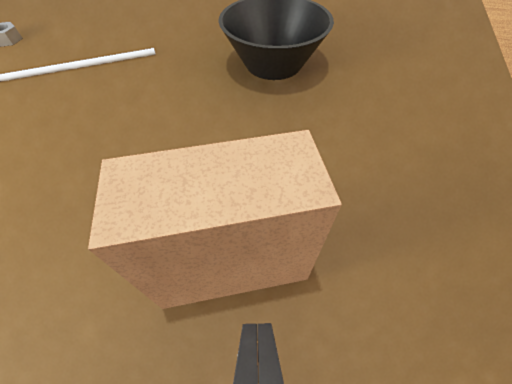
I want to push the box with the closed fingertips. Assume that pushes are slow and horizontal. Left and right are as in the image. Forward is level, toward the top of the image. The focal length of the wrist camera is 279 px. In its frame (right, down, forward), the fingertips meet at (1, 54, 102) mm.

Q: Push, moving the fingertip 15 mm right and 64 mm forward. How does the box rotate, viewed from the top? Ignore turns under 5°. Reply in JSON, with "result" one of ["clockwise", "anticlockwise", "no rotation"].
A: {"result": "anticlockwise"}

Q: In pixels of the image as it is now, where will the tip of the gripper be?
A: (287, 193)

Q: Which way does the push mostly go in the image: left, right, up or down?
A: up

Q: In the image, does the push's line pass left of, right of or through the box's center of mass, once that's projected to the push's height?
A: Right of it

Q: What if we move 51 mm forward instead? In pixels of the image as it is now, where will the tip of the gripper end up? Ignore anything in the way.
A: (257, 216)

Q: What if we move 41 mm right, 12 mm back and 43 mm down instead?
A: (346, 380)
